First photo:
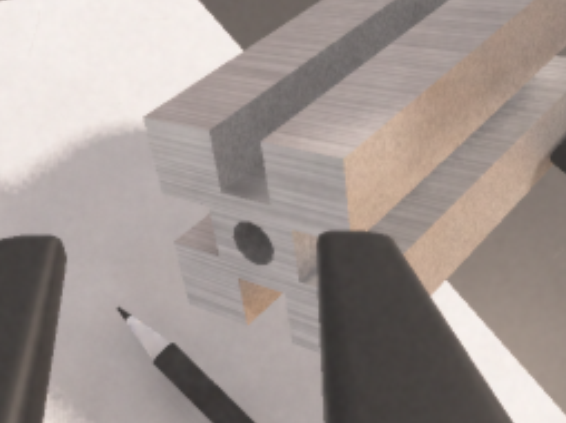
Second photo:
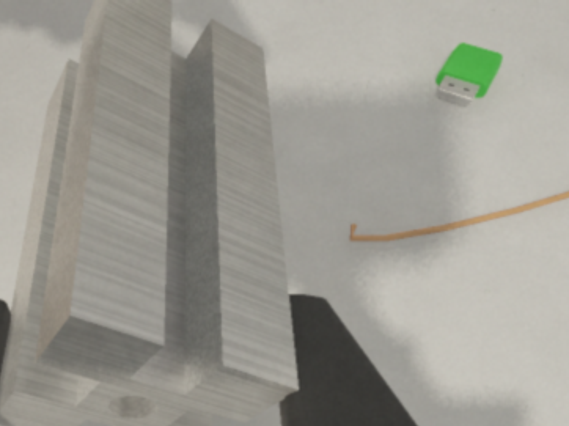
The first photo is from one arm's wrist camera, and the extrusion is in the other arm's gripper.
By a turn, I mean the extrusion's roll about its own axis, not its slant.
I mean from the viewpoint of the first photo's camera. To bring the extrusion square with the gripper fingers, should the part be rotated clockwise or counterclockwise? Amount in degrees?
32 degrees clockwise
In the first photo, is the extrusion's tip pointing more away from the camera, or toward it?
Toward
